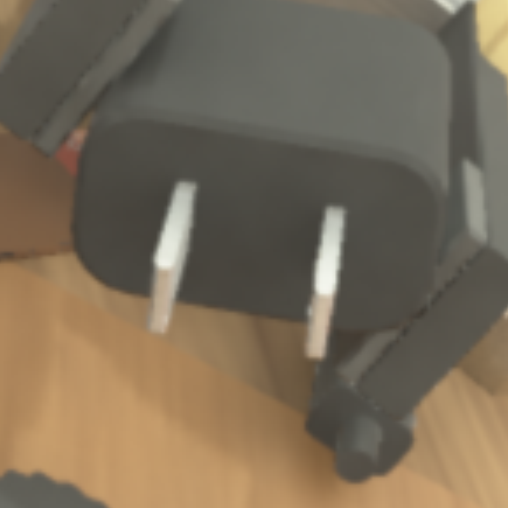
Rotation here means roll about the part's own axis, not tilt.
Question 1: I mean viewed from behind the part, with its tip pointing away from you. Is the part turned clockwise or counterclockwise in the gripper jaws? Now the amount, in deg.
30° clockwise
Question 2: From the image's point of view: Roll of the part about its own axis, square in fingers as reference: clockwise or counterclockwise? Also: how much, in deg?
30° counterclockwise
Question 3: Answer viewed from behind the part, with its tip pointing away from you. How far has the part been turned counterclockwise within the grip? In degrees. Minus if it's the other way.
-30
